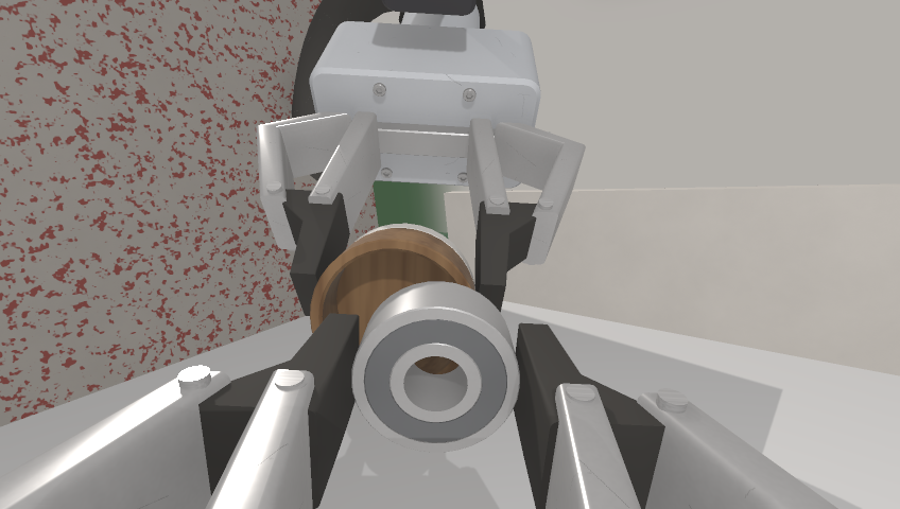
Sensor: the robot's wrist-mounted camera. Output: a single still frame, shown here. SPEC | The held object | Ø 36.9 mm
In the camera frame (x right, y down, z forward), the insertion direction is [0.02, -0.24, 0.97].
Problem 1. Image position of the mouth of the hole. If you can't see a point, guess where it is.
(393, 321)
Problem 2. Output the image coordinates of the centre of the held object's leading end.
(437, 350)
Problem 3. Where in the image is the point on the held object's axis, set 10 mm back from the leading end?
(436, 372)
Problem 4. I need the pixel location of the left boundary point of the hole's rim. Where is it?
(322, 306)
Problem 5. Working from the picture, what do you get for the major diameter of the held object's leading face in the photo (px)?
147
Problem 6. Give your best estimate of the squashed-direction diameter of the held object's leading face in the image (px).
130
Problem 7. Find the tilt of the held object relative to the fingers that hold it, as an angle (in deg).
0
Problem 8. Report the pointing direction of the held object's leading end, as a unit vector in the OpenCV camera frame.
[0.00, -0.30, 0.95]
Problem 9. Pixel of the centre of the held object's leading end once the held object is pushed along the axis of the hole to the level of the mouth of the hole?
(438, 340)
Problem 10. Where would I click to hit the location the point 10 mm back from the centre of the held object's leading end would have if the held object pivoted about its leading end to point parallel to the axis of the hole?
(435, 369)
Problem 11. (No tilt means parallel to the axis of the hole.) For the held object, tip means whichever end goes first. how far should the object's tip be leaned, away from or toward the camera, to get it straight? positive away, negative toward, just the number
+4°
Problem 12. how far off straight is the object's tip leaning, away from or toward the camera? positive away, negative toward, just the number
-4°
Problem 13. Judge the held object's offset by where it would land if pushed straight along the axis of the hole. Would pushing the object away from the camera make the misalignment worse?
Yes
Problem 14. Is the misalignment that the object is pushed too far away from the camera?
Yes
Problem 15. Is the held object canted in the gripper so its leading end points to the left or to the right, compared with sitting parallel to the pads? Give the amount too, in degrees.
0°
